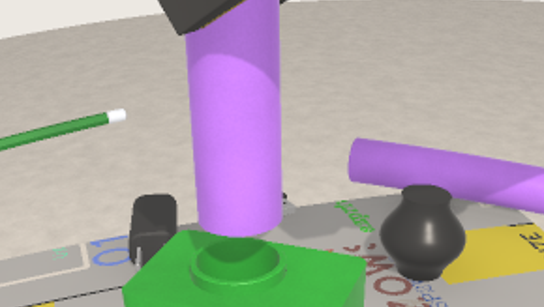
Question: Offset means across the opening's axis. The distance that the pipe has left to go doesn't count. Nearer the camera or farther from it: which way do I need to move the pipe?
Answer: Nearer the camera.

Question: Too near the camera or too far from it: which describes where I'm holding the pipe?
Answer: Too far from it.

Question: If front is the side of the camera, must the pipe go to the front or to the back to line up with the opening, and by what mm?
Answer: To the front, 3.8 mm.

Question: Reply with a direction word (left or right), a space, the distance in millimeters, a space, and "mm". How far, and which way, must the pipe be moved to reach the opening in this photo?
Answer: left 1.5 mm
